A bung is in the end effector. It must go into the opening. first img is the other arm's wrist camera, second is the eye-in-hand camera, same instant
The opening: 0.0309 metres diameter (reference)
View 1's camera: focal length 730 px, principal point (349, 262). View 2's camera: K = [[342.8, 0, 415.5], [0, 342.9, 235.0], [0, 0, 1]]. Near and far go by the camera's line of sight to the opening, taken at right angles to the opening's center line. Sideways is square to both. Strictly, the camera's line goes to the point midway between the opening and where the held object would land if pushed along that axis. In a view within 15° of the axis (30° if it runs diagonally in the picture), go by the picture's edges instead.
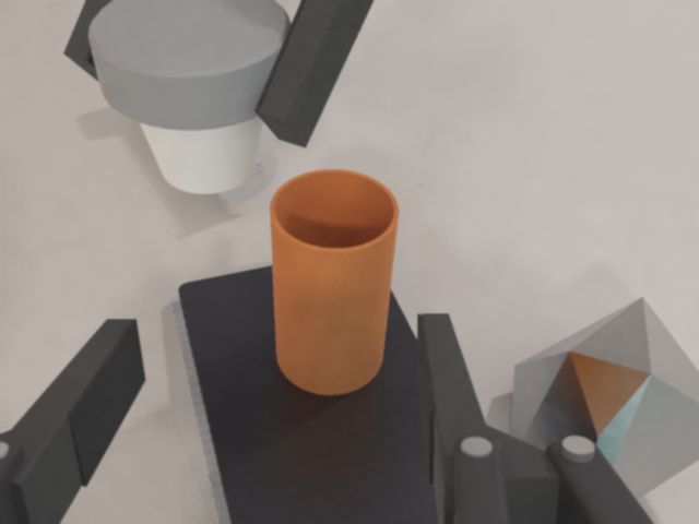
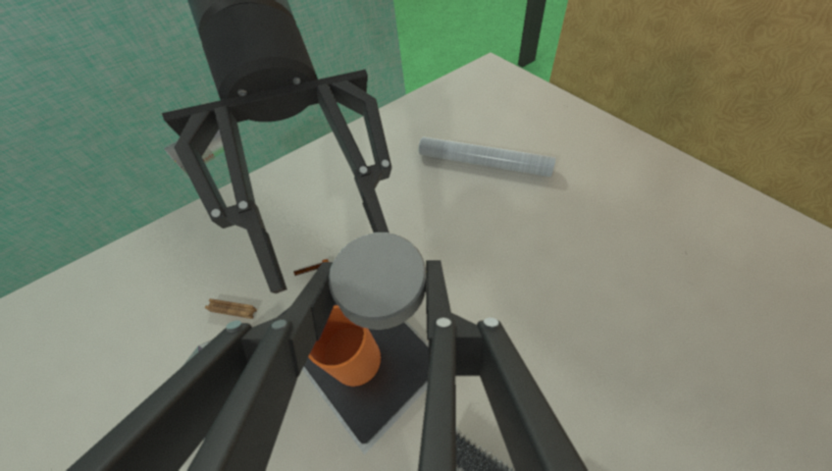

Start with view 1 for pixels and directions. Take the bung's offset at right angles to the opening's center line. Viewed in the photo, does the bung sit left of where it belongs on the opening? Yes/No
Yes

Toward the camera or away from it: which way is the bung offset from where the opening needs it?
Away

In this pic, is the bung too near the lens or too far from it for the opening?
Too far

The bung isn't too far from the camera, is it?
Yes, it is.
